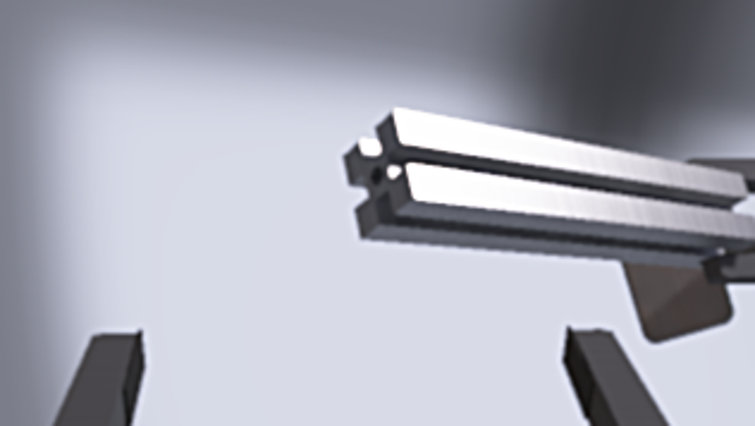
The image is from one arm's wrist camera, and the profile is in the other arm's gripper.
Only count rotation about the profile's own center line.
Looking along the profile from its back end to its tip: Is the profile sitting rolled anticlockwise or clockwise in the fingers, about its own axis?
clockwise
